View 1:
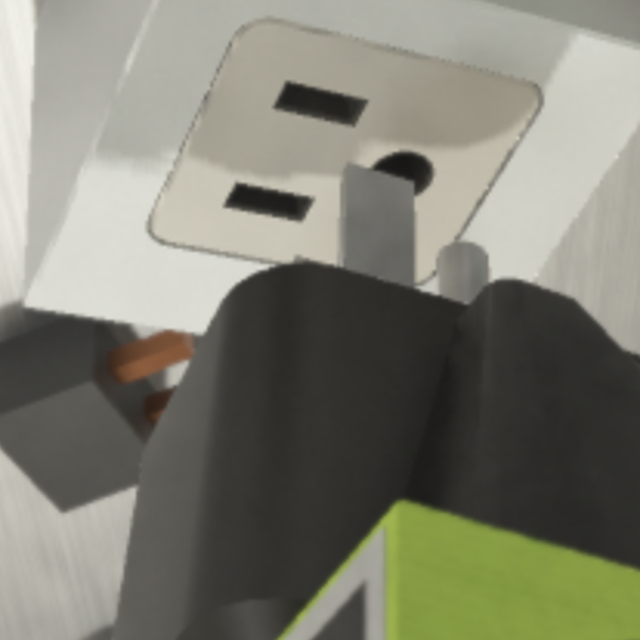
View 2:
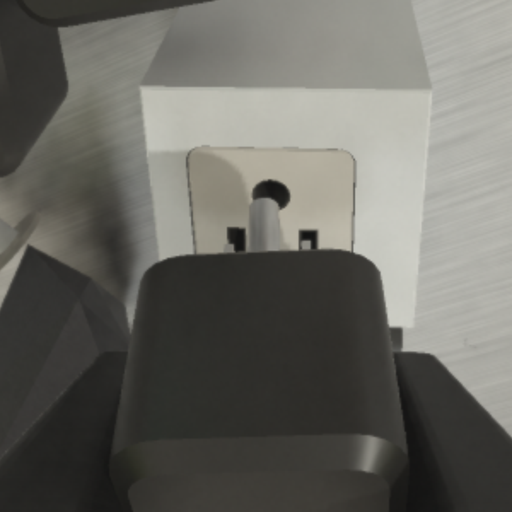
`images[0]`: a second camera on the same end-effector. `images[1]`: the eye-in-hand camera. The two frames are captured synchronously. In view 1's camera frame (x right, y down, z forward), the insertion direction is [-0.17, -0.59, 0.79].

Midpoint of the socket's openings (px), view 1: (344, 165)
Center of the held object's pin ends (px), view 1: (403, 237)
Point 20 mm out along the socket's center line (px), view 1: (380, 331)
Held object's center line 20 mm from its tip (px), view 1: (404, 425)
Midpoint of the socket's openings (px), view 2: (271, 223)
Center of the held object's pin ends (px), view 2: (266, 232)
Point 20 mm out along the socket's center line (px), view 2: (261, 302)
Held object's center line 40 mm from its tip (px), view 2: (265, 474)
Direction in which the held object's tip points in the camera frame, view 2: [0.01, -0.60, 0.80]
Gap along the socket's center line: 8 mm
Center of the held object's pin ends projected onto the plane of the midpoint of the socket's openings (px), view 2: (270, 202)
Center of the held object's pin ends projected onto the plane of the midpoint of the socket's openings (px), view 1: (387, 173)
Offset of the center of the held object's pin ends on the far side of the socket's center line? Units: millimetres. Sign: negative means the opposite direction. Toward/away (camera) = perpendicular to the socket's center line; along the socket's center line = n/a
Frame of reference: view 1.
2
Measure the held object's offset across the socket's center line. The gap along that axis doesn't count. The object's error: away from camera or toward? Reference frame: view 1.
Away from the camera.
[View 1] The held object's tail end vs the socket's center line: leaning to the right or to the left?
Left
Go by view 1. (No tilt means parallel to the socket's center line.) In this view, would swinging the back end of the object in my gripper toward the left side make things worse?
Yes
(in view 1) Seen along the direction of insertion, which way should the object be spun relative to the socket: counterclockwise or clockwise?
It should be spun clockwise.
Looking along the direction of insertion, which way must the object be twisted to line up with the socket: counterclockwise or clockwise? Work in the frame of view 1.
clockwise
